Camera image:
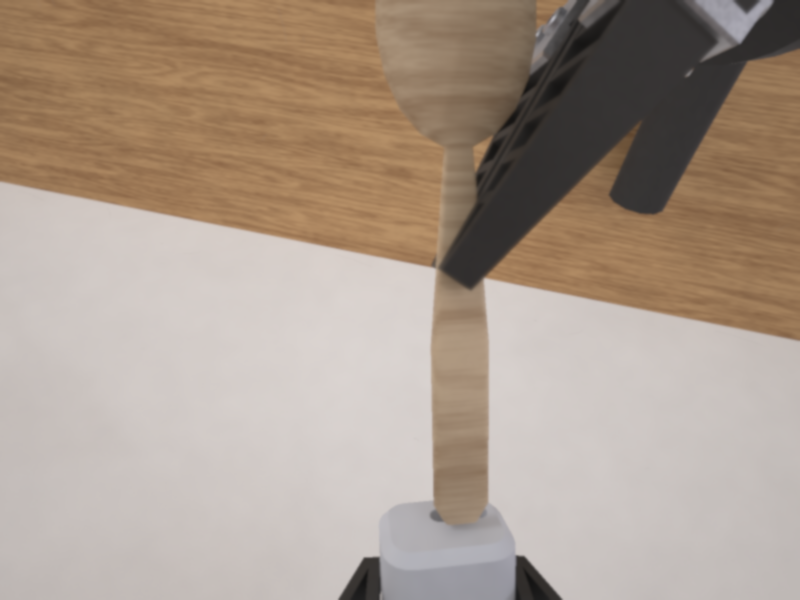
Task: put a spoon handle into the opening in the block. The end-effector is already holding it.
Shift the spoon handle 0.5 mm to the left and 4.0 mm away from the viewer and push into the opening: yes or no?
Yes. It's already straight, so go ahead.
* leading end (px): (461, 520)
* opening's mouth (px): (458, 513)
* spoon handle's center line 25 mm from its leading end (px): (460, 402)
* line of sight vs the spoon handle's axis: 55°
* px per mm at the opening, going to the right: 4.8
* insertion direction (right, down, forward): [0.03, 0.99, 0.16]
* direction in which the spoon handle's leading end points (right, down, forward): [0.03, 0.99, 0.16]
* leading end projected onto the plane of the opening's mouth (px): (461, 526)
